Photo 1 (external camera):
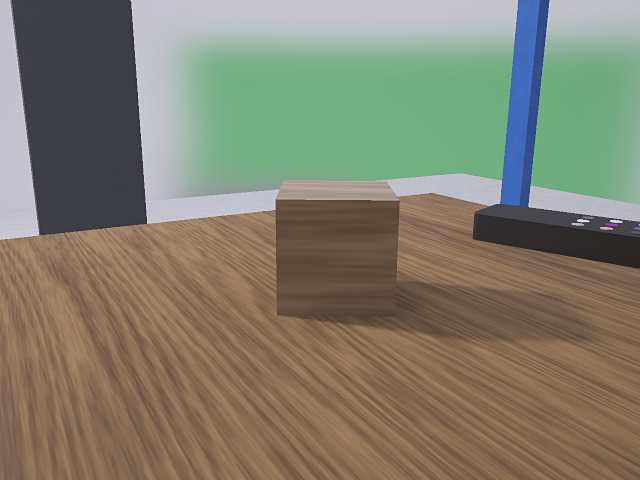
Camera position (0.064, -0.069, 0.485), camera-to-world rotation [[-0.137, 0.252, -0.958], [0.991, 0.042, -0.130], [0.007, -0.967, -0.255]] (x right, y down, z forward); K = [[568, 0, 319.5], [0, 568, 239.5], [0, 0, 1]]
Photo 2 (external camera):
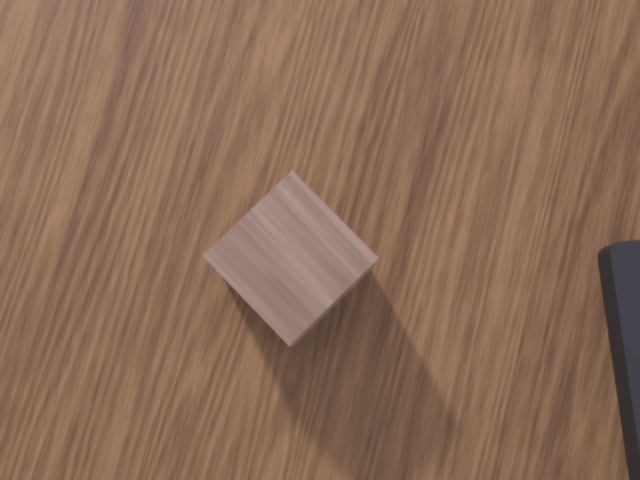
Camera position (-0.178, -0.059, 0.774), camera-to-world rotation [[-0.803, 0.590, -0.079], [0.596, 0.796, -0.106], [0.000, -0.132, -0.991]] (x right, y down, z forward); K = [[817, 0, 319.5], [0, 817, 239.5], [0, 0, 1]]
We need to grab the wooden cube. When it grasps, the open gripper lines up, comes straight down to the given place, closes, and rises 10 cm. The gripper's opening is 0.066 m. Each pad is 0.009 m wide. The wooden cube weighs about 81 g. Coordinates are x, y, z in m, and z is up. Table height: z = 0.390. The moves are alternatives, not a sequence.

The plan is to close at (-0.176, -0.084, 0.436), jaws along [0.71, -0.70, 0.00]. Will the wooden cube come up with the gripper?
No.

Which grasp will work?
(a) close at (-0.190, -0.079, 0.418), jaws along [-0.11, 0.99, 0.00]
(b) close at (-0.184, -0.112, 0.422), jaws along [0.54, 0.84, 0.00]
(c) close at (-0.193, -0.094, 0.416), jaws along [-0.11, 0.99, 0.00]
(c)

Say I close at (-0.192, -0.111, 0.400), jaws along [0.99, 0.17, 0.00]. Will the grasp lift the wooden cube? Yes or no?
Yes

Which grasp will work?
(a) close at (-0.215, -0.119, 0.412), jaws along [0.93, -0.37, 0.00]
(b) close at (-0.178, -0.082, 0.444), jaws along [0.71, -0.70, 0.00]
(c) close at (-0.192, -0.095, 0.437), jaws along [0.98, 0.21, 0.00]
(c)

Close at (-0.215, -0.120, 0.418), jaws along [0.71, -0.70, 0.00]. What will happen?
It slips out as the fingers close.

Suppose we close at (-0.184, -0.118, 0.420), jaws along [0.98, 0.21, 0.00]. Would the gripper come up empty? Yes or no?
No

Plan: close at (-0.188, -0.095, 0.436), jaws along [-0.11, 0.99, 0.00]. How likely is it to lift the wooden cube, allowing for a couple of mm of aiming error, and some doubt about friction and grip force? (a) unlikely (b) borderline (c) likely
c

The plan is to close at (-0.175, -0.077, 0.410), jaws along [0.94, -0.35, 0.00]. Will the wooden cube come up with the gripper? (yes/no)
no
